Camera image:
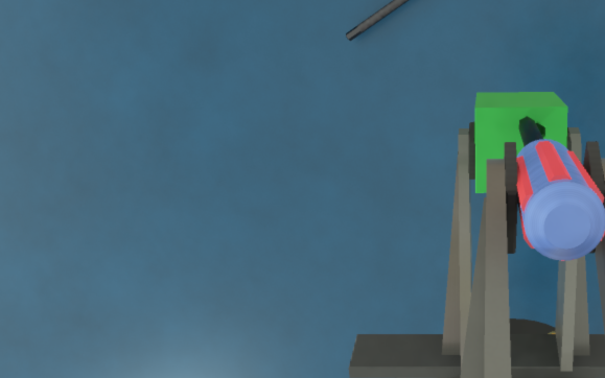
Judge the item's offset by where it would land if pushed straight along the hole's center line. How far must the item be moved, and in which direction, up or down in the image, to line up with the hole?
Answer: 2 mm down

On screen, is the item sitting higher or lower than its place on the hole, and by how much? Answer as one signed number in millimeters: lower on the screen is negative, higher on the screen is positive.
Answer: +2 mm

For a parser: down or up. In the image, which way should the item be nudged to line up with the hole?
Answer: down

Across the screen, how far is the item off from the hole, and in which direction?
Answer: 3 mm to the left
